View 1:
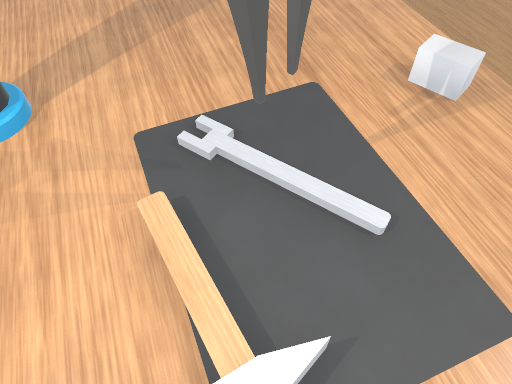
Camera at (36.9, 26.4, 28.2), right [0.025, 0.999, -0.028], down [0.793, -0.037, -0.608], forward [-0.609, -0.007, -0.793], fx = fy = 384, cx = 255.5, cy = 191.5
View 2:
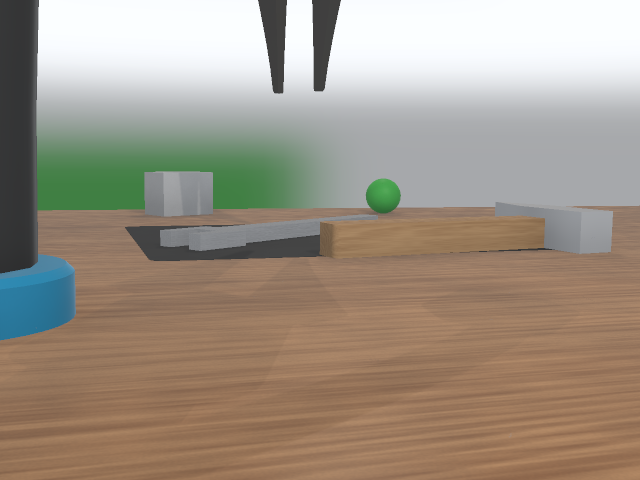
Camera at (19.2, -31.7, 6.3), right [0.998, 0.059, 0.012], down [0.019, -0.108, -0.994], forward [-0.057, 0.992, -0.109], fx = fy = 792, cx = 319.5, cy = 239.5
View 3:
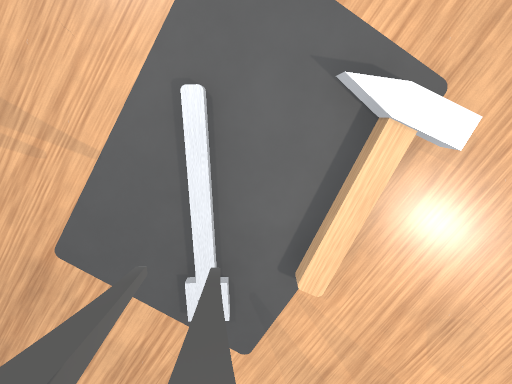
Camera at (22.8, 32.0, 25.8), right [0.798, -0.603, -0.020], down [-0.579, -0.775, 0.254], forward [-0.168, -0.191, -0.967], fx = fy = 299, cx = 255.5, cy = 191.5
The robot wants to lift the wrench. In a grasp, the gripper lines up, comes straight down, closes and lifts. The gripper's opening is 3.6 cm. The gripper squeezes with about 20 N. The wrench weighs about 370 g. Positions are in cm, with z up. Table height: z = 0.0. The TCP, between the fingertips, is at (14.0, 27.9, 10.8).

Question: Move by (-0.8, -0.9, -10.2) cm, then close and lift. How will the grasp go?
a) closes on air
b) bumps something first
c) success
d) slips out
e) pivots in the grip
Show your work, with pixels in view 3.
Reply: Open fingertips: (189, 224) and (229, 225)
Their height above the table: 0.6 cm
Way in: clear.
The fingers overlap it by 0.4 cm from their tips.
Width at the pads: 1.8 cm
Once gripped, the pads press on it head-on.
Weight: about 370 g
Center of mass: (202, 223), 0.0 cm horizontally from the middle of where it's gripped
The pads can hold that.
Answer: c

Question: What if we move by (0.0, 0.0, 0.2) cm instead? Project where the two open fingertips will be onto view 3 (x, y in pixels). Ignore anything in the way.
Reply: (145, 271) and (210, 272)

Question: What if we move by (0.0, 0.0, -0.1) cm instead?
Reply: (148, 268) and (211, 270)

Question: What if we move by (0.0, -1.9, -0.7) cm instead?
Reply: (172, 287) and (233, 288)

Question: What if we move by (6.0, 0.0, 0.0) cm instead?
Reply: (230, 209) and (299, 210)
